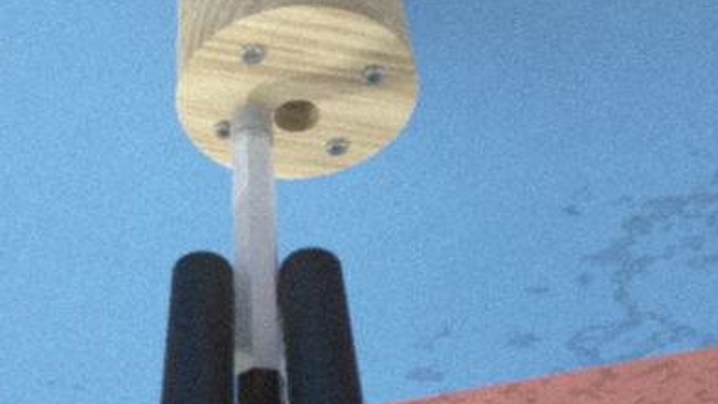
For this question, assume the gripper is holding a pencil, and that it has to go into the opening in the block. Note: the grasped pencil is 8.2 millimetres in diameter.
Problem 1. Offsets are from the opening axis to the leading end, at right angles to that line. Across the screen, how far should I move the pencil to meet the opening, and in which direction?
9 mm to the right

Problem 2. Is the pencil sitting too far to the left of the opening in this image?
Yes

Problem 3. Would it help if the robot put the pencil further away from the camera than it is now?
Yes

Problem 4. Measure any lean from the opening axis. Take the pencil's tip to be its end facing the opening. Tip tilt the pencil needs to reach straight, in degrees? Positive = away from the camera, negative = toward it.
+2°

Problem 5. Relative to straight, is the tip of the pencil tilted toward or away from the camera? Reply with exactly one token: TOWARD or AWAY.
TOWARD

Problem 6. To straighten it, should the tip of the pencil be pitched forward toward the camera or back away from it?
The tip should be pitched back away from the camera.
